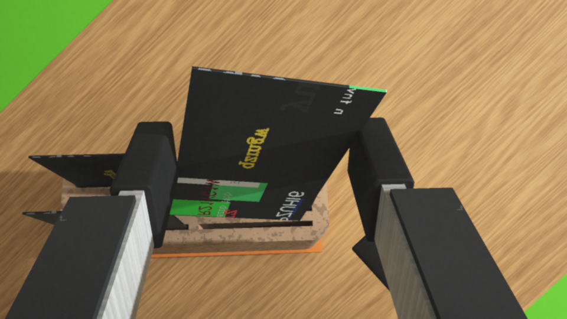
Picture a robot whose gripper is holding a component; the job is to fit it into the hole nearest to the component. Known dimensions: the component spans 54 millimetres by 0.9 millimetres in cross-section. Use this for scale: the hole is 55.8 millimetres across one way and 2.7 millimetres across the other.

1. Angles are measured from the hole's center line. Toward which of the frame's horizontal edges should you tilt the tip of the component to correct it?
Toward the top edge

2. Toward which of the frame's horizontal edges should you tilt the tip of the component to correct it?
Toward the top edge

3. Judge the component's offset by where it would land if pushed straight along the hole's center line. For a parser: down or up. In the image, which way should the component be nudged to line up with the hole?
up

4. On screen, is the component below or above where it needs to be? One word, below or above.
below

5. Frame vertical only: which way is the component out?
Toward the bottom

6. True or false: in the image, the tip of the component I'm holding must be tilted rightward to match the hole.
True

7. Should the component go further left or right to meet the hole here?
right

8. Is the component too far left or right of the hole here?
left
